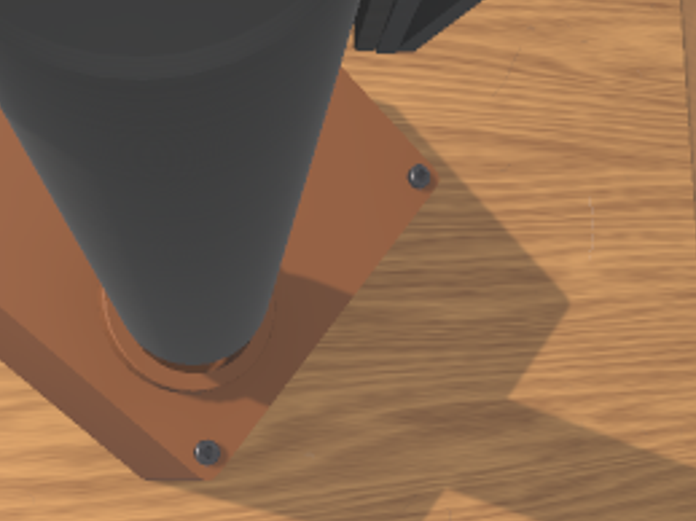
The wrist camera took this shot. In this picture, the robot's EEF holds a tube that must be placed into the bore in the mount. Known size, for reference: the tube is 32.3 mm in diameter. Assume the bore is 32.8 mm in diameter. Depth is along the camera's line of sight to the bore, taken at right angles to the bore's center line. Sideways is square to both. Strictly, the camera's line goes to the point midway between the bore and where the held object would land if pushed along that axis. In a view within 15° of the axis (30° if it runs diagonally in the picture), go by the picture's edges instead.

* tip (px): (192,287)
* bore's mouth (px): (192,300)
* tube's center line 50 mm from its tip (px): (184,213)
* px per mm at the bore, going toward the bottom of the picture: 4.6
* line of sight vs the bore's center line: 22.0 degrees
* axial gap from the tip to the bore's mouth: 13.6 mm
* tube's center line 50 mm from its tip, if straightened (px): (297,221)
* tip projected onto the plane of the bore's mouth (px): (172,299)
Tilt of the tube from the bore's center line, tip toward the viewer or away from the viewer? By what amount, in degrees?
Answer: away, 17.2 degrees
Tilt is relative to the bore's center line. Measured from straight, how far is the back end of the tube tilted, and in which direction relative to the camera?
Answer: 17.2°, toward the camera
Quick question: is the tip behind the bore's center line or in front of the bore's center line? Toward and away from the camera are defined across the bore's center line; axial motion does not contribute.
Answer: in front
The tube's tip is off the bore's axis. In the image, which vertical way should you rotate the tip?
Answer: Up
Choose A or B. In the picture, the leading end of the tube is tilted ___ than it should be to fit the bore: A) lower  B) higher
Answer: A
